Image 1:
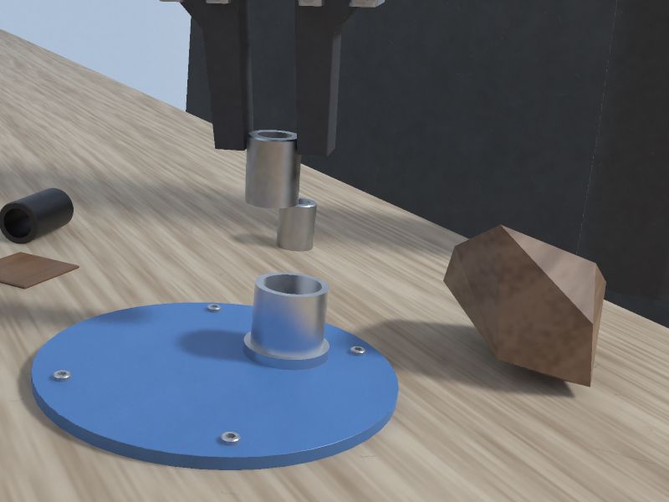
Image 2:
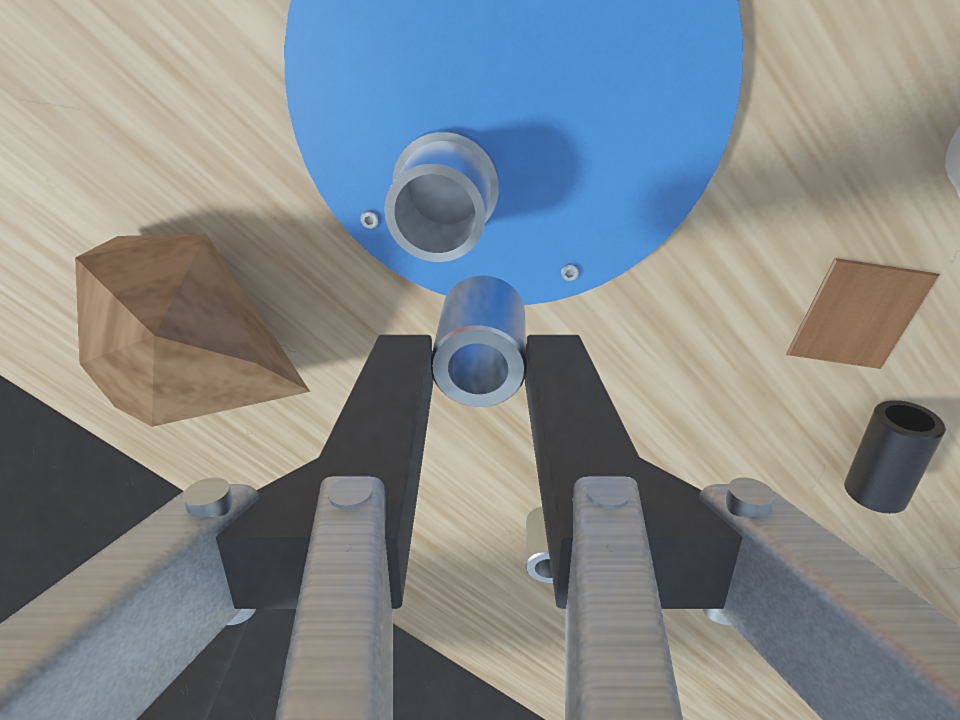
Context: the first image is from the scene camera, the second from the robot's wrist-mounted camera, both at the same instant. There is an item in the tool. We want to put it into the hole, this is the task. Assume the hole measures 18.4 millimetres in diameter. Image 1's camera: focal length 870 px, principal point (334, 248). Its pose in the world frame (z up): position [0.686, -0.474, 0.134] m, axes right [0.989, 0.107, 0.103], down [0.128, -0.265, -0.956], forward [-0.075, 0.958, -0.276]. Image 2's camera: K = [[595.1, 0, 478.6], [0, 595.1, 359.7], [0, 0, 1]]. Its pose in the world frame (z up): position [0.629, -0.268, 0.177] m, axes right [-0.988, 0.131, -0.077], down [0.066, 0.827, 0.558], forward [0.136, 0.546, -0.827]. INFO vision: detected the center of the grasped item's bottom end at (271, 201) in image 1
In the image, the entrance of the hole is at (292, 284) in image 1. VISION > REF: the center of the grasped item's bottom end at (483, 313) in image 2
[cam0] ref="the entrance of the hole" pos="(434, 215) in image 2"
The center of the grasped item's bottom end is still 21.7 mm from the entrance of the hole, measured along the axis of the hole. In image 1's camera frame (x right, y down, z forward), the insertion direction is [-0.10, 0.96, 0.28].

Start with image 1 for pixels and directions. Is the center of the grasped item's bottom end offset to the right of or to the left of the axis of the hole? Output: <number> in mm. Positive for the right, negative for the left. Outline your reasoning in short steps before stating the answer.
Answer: Leading end at (271, 201), hole at (292, 284)
Gap along the axis ≈ 21.7 mm
Pushed straight in, it lands at (266, 266)
Its miss has a component of 27.6 px to the left
Scale that way ≈ 3.19 px/mm
Offset = 27.6 / 3.19 = 8.7 mm
Final answer: -8.7
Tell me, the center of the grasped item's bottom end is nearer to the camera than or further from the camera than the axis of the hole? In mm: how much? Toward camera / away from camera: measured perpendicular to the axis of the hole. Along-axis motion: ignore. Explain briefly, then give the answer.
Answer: Image 1: leading end at (271, 201), hole at (292, 284)
Image 2: leading end at (483, 313), hole at (434, 215)
Let g be the gap along the axis, d the offset away from image 1's camera, and s the offset to the right in image 1
s ≈ -8.7 mm
In image 1 it looks 25.4 mm out along the axis: 0.95 g + 0.32 d + 0.01 s = 25.4
In image 2 it looks 16.4 mm across the axis (right is positive): 0.62 d - 0.79 s = 16.4
Solving: g = 21.7 mm, d = 15.4 mm
Final answer: further, 15.4 mm
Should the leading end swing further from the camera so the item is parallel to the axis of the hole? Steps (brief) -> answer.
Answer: Leading end at (271, 201)
20 mm back along its center line: (274, 138)
If it were straight, that would be at (277, 138)
The difference has a component of 0.3 px nearer to the camera
At about 0.52 px/mm, that's 0.3 / 0.52 = 0.6 mm
Its back end leans asin(0.6 / 20) = 2° that way, so its leading end points further from the camera
Final answer: no
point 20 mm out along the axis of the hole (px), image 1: (298, 221)
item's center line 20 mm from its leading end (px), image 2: (478, 366)
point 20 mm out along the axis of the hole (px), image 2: (420, 251)
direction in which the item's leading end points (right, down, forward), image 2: [0.05, -0.53, 0.85]
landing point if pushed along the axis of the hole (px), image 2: (489, 268)
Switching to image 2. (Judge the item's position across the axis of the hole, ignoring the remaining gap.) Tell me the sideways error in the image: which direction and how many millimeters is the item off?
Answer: Right, 15.2 mm
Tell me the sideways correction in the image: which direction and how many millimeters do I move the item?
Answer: Left, 15.2 mm
